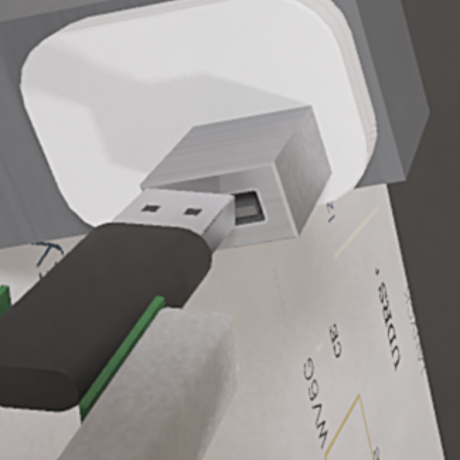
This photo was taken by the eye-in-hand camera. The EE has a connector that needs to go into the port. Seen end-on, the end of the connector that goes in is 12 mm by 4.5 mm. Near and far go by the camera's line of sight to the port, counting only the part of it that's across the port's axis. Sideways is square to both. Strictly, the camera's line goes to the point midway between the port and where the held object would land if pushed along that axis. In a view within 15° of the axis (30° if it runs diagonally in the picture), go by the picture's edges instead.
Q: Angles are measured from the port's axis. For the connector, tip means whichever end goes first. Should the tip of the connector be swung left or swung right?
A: It should be swung left.

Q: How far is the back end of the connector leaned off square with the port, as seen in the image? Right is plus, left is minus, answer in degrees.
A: -2°

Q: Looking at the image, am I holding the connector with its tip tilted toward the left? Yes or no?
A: No

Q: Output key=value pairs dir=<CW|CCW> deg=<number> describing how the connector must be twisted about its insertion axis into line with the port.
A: dir=CCW deg=15

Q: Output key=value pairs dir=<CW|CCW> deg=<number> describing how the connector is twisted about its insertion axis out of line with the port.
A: dir=CW deg=15

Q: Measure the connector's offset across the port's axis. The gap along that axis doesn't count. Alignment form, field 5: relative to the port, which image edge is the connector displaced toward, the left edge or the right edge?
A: Left edge

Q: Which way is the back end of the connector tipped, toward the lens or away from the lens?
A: Toward the lens

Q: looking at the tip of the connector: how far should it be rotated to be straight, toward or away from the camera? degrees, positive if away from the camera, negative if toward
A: -2°

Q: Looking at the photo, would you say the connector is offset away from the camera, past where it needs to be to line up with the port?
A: No

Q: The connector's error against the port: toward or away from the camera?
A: Toward
